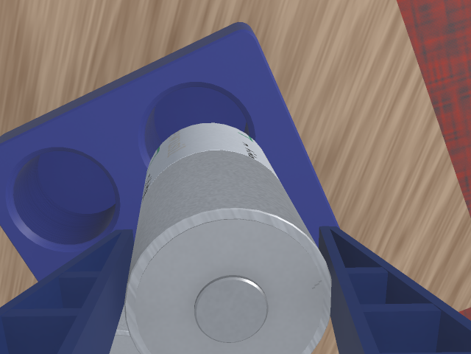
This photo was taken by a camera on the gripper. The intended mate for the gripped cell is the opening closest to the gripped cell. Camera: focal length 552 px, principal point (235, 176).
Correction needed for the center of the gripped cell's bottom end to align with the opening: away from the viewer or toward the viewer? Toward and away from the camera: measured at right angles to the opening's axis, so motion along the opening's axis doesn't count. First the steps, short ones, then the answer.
Tip at (209, 184), opening at (196, 140)
Gap along the axis ≈ 42.0 mm
Pushed straight in, it lands at (212, 139)
Its miss has a component of 2.6 px toward the viewer
Scale that way ≈ 2.89 px/mm
Offset = 2.6 / 2.89 = 0.9 mm
So: away
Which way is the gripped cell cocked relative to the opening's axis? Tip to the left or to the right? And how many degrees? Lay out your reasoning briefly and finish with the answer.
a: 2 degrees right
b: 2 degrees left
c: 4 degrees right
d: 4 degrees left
Tip at (209, 184)
50 mm back along its center line: (225, 274)
If it were straight, that would be at (203, 285)
The difference has a component of 20.6 px to the right
At about 5.67 px/mm, that's 20.6 / 5.67 = 3.6 mm
Its rear end leans asin(3.6 / 50) = 4° that way, so its tip points to the left
So: d
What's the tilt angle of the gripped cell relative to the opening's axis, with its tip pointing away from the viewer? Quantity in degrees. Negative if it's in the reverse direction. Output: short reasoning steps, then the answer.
Tip at (209, 184)
50 mm back along its center line: (225, 274)
If it were straight, that would be at (203, 285)
The difference has a component of 12.6 px toward the viewer
At about 4.99 px/mm, that's 12.6 / 4.99 = 2.5 mm
Its rear end leans asin(2.5 / 50) = 3° that way, so its tip points away from the viewer
So: 3
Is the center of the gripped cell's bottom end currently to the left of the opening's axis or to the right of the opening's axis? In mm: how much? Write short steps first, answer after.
Tip at (209, 184), opening at (196, 140)
Gap along the axis ≈ 42.0 mm
Pushed straight in, it lands at (212, 139)
Its miss has a component of 15.1 px to the right
Scale that way ≈ 3.01 px/mm
Offset = 15.1 / 3.01 = 5.0 mm
So: 5.0 mm right
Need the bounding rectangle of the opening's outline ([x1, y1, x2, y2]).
[144, 88, 249, 189]
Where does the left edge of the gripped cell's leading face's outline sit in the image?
(145, 179)
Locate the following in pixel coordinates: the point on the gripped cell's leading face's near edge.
(216, 122)
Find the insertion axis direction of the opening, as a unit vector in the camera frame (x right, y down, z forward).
[-0.02, -0.34, 0.94]
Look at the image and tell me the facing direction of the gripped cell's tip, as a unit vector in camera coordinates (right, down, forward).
[-0.10, -0.30, 0.95]
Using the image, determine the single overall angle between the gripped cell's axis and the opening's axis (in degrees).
5
